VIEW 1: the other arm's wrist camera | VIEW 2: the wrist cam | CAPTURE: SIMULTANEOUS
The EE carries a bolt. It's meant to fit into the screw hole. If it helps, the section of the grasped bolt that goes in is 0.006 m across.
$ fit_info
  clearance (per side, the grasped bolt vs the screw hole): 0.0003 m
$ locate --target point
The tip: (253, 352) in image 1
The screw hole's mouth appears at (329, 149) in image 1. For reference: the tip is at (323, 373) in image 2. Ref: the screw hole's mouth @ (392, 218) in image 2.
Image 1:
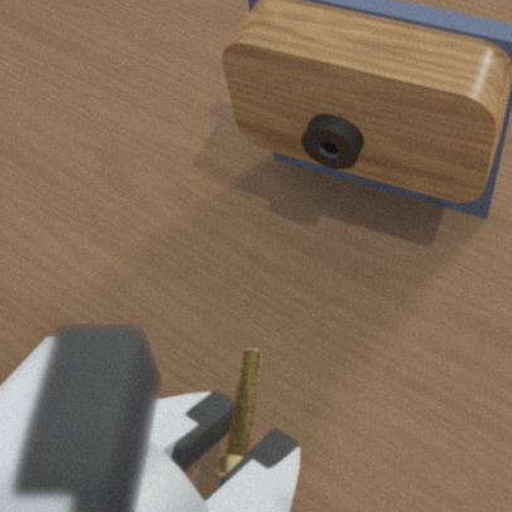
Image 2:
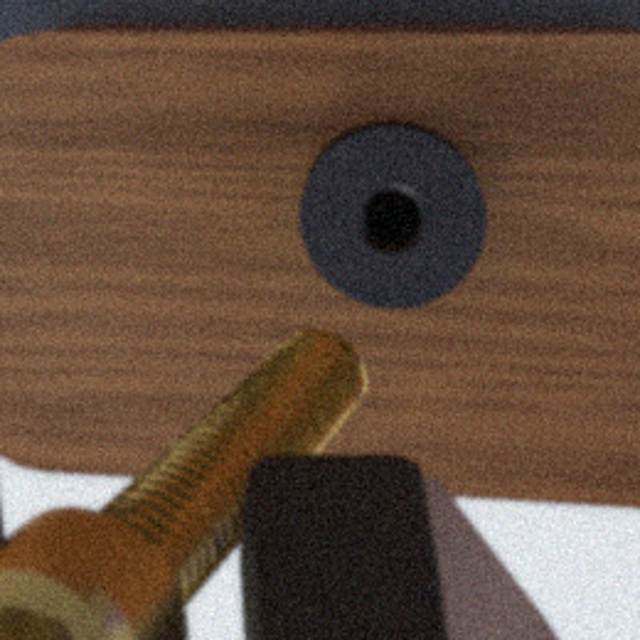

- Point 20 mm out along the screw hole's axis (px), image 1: (307, 193)
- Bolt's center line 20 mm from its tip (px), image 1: (241, 421)
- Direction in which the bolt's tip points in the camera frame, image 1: [0.06, -0.71, 0.70]
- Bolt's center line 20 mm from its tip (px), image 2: (193, 505)
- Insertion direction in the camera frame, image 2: [0.17, -0.07, 0.98]
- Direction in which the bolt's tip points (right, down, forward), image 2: [0.45, -0.14, 0.88]
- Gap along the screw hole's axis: 75 mm
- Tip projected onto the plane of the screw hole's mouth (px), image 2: (345, 187)
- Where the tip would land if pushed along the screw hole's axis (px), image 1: (343, 159)
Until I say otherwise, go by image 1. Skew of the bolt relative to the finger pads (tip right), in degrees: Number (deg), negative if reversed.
-27
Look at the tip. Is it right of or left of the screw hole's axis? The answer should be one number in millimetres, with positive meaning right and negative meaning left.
6
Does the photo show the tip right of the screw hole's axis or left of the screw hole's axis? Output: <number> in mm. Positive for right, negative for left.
6
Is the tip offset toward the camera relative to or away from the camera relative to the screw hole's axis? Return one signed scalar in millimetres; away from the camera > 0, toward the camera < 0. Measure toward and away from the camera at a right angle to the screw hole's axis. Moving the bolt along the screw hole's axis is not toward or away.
2
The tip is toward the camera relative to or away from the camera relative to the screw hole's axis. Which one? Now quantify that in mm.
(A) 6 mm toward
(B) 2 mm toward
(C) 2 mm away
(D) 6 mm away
C
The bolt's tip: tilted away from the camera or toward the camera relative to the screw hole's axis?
Away
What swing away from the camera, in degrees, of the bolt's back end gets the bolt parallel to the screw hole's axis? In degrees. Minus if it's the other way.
10
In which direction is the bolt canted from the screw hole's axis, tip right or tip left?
Left
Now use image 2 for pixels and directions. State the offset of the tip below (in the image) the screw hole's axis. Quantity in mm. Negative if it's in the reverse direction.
-4
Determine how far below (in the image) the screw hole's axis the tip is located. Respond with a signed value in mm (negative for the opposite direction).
-4
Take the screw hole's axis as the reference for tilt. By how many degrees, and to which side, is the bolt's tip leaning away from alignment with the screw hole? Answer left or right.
17 degrees, right
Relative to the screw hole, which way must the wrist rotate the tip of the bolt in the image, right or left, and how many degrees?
Left, 17 degrees
